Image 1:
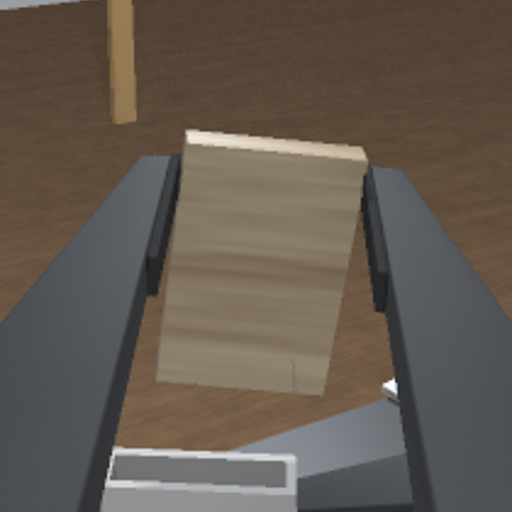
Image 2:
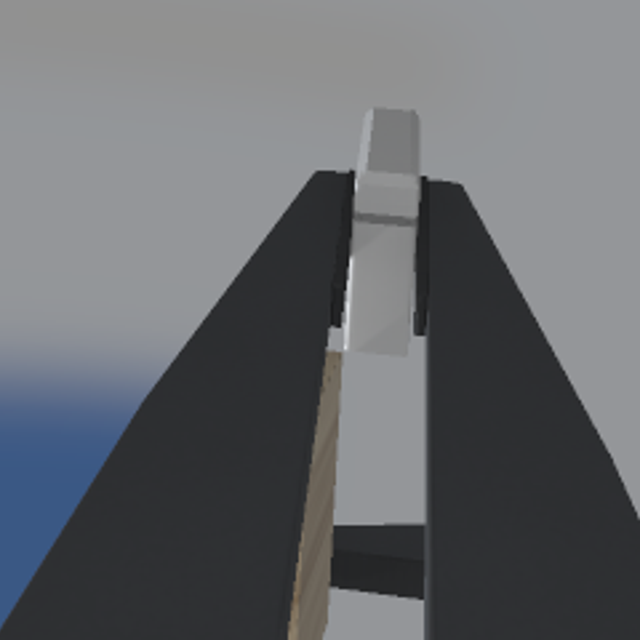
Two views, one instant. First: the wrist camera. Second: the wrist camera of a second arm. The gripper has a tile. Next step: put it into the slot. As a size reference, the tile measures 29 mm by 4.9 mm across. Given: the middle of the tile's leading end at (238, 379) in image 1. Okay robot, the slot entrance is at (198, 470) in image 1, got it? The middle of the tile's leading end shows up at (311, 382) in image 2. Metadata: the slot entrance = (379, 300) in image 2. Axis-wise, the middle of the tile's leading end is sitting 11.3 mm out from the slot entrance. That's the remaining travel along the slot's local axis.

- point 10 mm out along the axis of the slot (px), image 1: (196, 422)
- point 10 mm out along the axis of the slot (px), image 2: (375, 358)
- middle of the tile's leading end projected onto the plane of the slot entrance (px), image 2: (315, 314)
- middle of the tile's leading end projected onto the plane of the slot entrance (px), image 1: (240, 432)
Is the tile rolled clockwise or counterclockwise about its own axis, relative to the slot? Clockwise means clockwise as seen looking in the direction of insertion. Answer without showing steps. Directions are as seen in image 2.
counterclockwise
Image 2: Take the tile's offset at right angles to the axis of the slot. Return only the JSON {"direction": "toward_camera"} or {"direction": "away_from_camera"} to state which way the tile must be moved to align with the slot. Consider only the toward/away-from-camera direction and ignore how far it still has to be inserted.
{"direction": "away_from_camera"}
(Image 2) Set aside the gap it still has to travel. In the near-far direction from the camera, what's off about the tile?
It's too near the camera.
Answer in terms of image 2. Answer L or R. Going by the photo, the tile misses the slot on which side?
L
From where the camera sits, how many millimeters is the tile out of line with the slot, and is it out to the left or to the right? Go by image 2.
9.7 mm, to the left
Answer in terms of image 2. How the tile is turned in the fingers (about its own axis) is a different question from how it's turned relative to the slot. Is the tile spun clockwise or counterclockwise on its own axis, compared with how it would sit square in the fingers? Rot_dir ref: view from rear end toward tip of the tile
counterclockwise
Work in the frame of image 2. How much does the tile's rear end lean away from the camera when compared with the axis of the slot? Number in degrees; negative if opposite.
-9
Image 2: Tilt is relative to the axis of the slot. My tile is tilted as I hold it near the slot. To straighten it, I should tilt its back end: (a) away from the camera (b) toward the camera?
a
